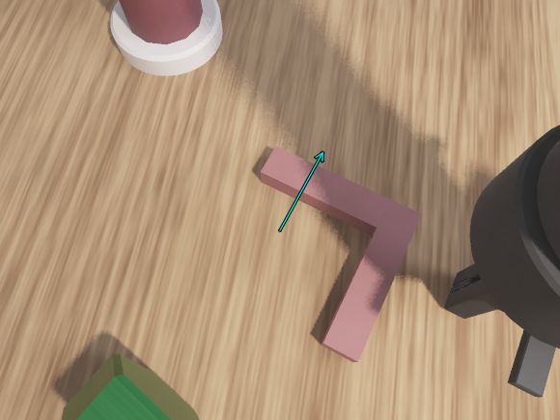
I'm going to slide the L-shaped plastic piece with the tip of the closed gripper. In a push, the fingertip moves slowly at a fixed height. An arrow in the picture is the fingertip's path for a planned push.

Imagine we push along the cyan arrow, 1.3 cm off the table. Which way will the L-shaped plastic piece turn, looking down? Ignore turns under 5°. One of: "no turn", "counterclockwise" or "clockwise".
clockwise
